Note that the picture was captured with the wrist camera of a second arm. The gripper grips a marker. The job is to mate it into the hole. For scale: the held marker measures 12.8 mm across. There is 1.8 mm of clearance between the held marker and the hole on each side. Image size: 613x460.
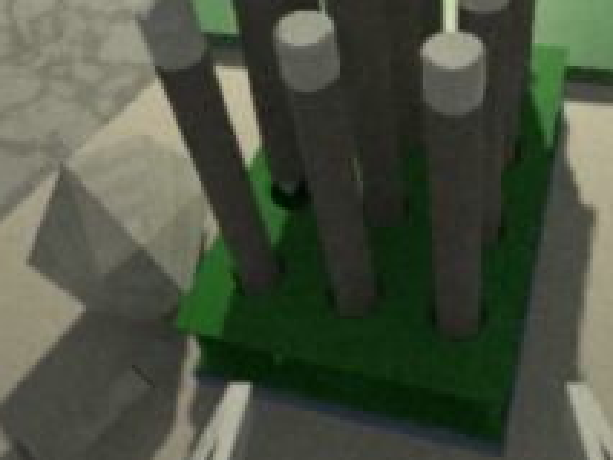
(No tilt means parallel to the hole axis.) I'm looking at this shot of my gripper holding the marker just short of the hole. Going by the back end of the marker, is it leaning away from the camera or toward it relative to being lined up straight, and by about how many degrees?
Toward the camera, 5°
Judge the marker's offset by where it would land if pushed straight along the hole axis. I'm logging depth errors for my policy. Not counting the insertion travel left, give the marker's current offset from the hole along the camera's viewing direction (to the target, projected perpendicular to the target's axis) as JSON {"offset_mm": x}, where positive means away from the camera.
{"offset_mm": -4}
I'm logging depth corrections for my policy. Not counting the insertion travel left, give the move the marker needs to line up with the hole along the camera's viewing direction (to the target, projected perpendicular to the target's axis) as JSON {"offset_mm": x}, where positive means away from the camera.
{"offset_mm": 4}
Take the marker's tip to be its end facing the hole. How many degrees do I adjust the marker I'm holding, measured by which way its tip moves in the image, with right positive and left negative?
3°
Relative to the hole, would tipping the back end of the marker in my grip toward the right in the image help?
No
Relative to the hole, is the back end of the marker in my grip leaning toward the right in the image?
Yes
